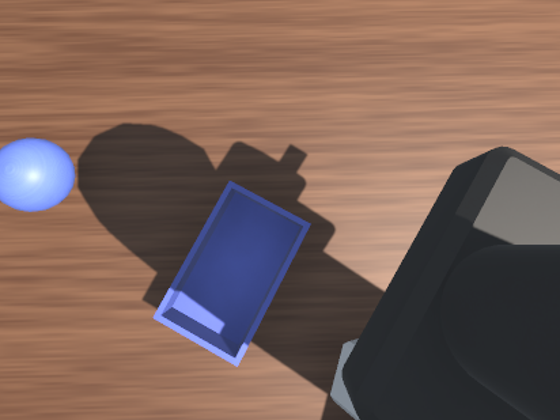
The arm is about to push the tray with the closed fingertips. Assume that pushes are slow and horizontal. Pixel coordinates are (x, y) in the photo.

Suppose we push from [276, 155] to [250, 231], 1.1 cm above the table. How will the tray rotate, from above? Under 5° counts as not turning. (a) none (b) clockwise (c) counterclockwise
a
